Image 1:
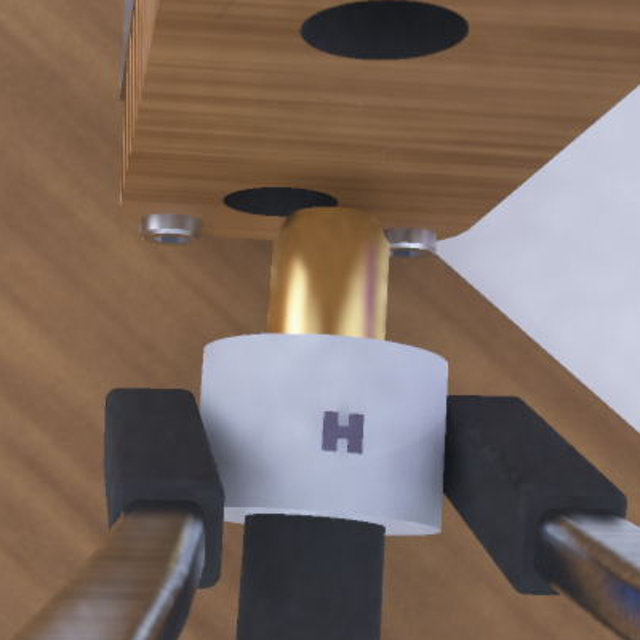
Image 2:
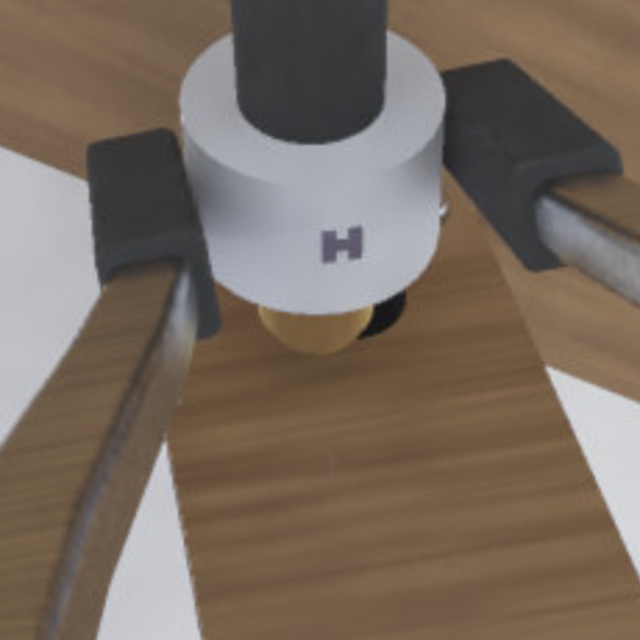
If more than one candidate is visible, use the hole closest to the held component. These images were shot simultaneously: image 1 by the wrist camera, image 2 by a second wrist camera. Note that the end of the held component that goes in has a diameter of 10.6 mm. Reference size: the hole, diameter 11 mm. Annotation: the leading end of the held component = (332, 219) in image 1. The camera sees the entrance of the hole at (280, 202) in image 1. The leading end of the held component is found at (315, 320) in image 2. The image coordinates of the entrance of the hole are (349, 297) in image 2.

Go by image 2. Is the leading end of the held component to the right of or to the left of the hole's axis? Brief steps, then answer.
Tip at (315, 320), hole at (349, 297)
Gap along the axis ≈ 2.6 mm
Pushed straight in, it lands at (316, 339)
Its miss has a component of 35.3 px to the left
Scale that way ≈ 10.52 px/mm
Offset = 35.3 / 10.52 = 3.4 mm
Answer: Left
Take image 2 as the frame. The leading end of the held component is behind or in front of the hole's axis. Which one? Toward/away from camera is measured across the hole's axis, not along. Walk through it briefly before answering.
Image 2: tip at (315, 320), hole at (349, 297)
Image 1: tip at (332, 219), hole at (280, 202)
Let g be the gap along the axis, d the offset away from image 2's camera, and s the offset to the right in image 2
s ≈ -3.4 mm
In image 2 it looks -2.1 mm out along the axis: 0.69 g + 0.72 d + 0.01 s = -2.1
In image 1 it looks 1.5 mm out along the axis: 0.97 g + 0.24 d - 0.08 s = 1.5
Solving: g = 2.6 mm, d = -5.4 mm
Answer: In front
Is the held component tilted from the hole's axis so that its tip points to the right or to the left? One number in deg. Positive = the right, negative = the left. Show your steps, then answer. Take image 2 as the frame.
Tip at (315, 320)
30 mm back along its center line: (310, 75)
If it were straight, that would be at (295, 71)
The difference has a component of 14.9 px to the right
At about 12.2 px/mm, that's 14.9 / 12.2 = 1.2 mm
Its back end leans asin(1.2 / 30) = 2° that way, so its tip points to the left
Answer: -2
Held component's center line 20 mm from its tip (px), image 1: (319, 434)
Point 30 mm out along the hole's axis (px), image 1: (269, 518)
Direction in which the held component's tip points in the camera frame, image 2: [0.11, 0.79, 0.60]
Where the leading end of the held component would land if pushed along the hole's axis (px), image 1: (333, 192)
